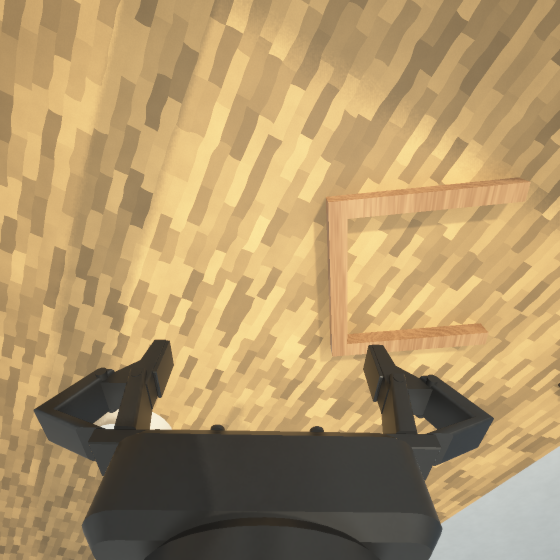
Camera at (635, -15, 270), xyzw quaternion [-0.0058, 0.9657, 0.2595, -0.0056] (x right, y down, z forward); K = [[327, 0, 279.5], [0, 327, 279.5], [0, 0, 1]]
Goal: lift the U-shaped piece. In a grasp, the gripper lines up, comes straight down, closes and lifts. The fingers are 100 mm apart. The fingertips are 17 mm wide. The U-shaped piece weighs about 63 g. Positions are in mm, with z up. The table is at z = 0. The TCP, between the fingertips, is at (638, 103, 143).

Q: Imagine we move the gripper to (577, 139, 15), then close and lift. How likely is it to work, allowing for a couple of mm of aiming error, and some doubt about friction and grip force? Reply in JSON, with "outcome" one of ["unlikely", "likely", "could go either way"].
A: {"outcome": "could go either way"}
